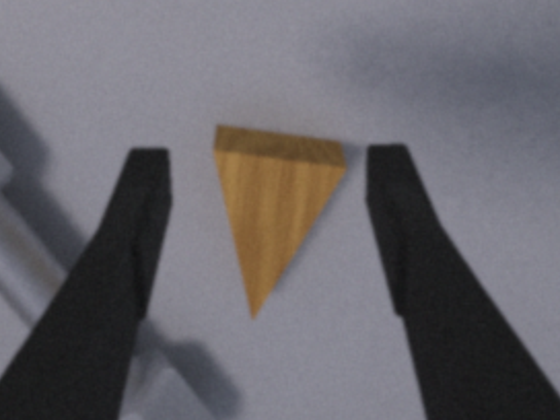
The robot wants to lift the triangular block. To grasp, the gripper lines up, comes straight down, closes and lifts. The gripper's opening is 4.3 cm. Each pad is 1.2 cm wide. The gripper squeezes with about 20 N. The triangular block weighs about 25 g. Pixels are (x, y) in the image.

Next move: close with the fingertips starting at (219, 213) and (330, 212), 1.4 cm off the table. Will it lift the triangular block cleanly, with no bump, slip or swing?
Yes.
